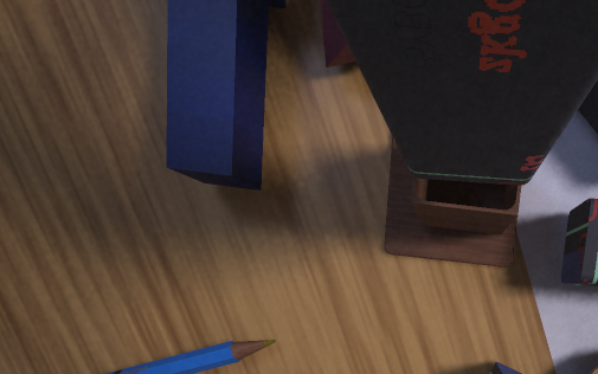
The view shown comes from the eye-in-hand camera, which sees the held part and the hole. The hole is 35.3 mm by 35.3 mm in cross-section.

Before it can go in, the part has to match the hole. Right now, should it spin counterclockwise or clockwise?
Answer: clockwise
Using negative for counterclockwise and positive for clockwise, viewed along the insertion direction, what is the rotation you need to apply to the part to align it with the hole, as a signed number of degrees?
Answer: +2.5°
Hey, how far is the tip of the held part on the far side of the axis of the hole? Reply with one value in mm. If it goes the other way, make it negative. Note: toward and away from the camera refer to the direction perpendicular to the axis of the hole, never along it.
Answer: 0
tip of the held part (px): (474, 114)
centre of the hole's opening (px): (470, 152)
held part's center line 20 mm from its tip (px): (476, 79)
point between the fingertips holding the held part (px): (479, 43)
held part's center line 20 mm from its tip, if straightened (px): (477, 77)
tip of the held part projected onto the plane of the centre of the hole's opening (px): (470, 151)
